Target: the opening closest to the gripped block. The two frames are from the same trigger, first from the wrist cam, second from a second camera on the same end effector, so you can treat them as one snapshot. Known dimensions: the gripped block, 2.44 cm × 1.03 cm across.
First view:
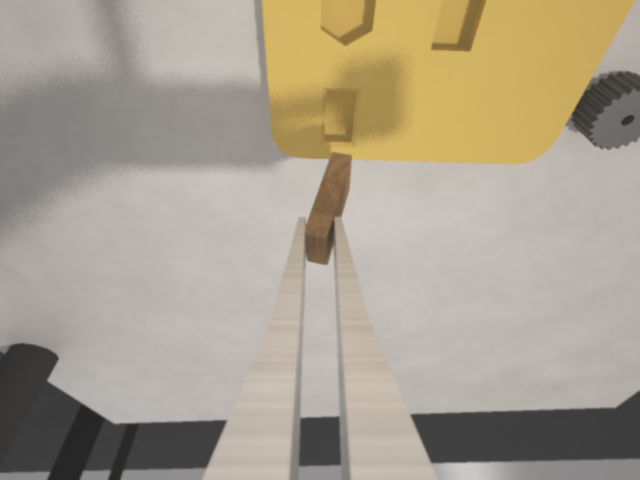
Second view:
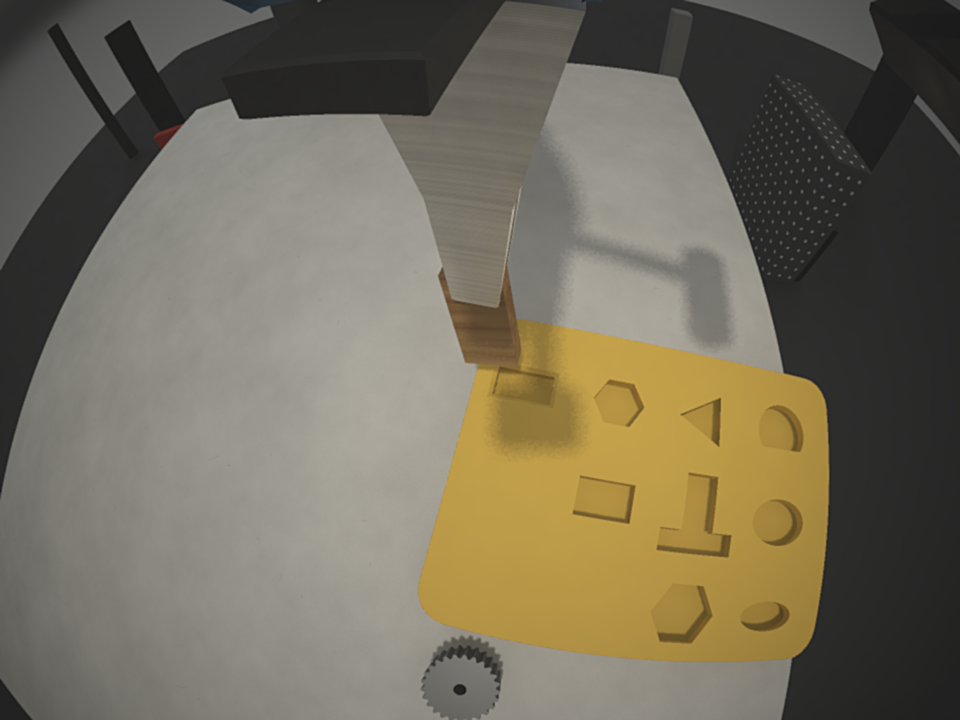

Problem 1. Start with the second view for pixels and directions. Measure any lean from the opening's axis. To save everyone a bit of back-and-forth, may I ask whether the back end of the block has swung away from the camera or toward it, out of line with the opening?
Away

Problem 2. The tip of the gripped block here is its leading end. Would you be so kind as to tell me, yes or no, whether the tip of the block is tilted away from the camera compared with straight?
No

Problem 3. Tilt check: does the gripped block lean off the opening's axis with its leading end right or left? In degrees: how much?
7° right

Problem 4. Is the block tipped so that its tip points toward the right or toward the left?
Its tip points toward the right.

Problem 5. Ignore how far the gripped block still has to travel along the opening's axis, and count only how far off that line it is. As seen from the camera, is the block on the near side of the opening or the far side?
far

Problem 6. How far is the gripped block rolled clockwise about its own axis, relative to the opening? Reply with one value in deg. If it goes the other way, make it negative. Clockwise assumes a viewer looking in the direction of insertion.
-2

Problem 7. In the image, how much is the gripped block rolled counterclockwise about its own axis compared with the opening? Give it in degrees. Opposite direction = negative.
2
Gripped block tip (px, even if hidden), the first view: (341, 169)
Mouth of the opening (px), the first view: (339, 119)
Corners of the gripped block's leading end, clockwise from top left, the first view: (334, 152), (350, 154), (348, 186), (333, 183)
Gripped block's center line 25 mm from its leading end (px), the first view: (330, 205)
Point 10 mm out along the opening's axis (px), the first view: (340, 128)
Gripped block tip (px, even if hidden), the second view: (493, 357)
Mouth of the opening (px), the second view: (524, 384)
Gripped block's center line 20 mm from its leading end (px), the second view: (486, 326)
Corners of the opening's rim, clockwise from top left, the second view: (499, 364), (555, 375), (549, 404), (492, 392)
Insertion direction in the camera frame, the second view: [0.07, 0.43, 0.90]
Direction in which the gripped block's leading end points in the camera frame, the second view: [0.18, 0.66, 0.72]
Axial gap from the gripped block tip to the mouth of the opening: 26.7 mm
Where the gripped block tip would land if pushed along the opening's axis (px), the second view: (495, 380)
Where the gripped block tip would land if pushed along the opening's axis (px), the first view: (339, 143)

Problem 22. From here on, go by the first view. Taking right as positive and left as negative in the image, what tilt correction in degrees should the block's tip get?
-16°
